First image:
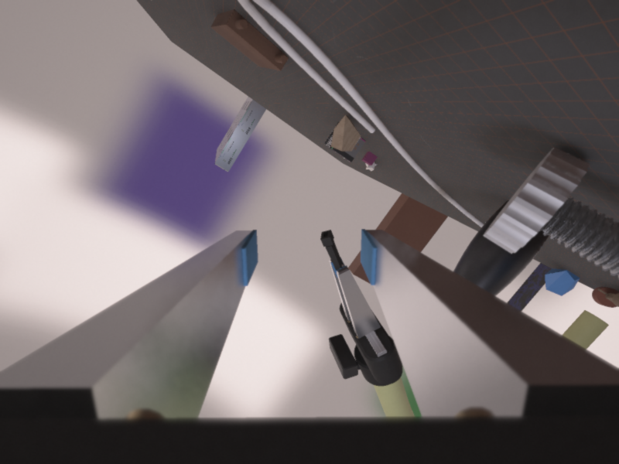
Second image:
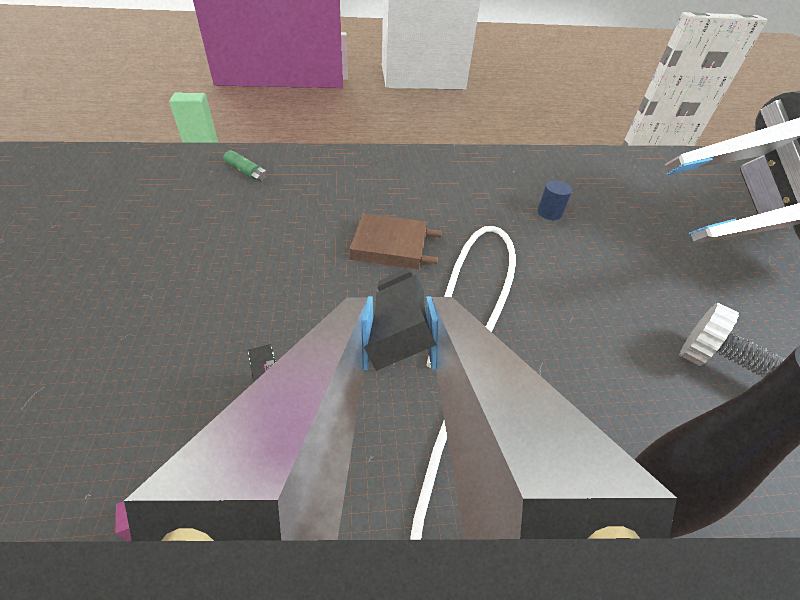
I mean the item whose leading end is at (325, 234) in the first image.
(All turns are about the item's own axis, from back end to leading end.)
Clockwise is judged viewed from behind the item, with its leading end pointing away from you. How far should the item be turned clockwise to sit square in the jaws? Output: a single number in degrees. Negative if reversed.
+25

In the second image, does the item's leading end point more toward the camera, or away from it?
away
